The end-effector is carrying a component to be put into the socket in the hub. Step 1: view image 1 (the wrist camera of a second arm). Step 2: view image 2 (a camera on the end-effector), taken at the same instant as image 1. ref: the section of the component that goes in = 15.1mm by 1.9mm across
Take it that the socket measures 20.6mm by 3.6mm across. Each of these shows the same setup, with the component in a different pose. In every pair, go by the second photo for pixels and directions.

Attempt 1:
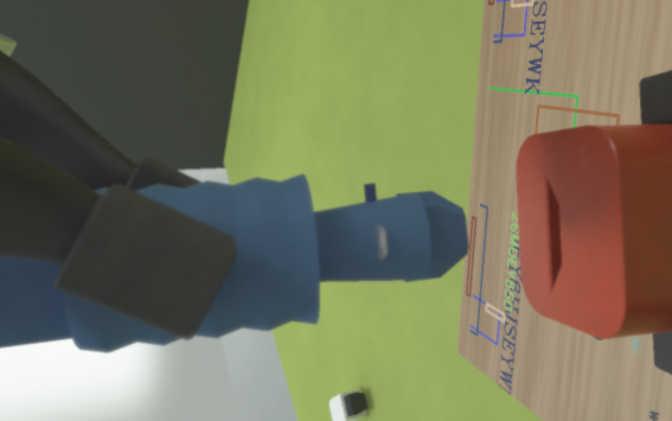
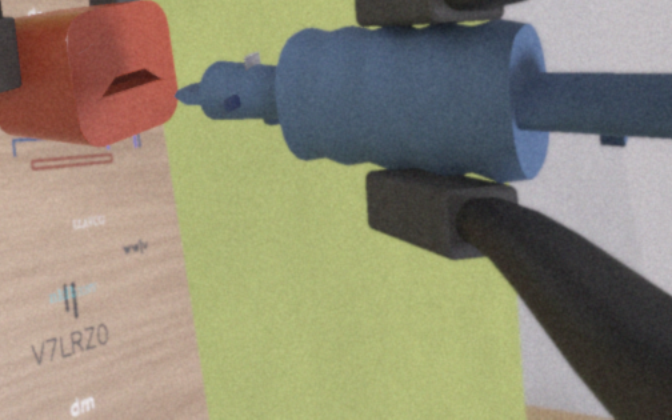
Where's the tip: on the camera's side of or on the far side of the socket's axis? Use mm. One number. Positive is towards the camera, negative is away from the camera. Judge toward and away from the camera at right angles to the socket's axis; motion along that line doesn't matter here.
0.9
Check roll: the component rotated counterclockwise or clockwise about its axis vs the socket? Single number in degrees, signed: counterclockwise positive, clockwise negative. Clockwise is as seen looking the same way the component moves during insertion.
3.6

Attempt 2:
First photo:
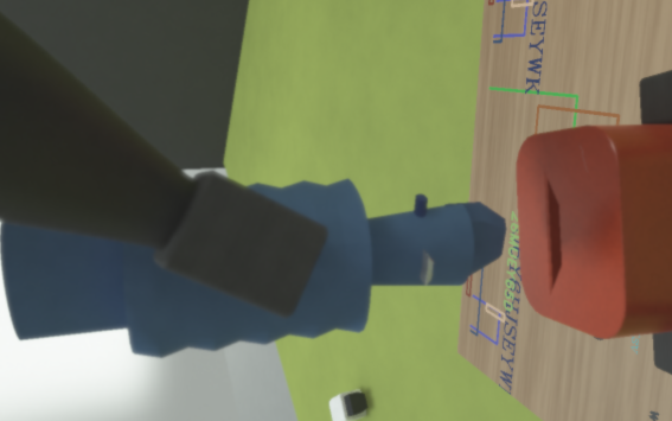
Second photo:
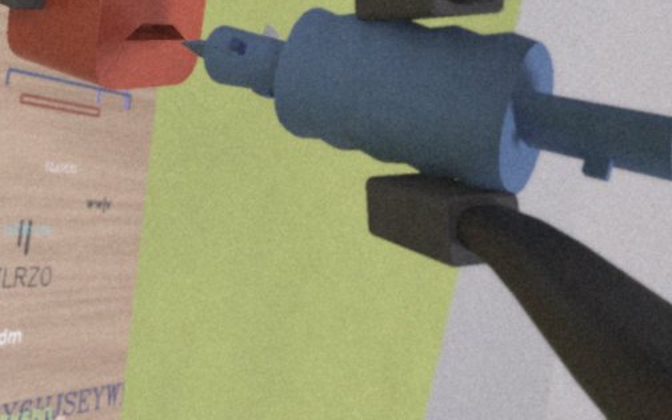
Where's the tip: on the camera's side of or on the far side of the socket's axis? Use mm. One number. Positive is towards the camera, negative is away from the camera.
-1.1
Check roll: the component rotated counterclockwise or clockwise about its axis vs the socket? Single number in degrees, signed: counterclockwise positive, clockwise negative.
-24.2

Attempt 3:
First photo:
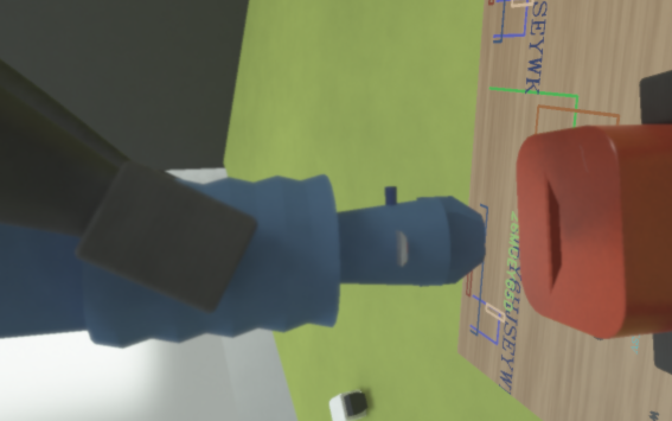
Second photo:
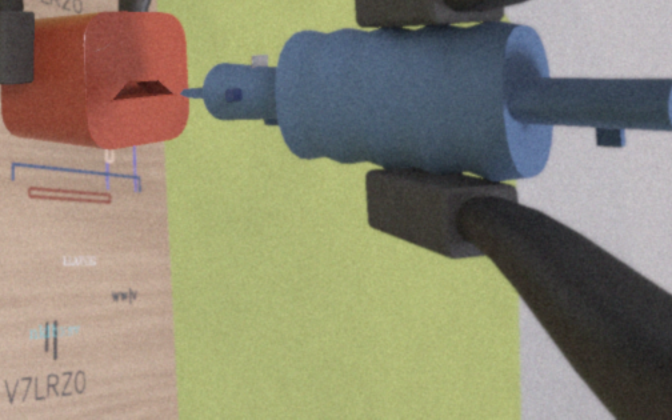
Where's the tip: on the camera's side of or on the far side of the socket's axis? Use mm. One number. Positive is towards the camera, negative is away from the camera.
0.0
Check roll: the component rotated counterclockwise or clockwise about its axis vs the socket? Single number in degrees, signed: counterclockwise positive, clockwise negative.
0.0
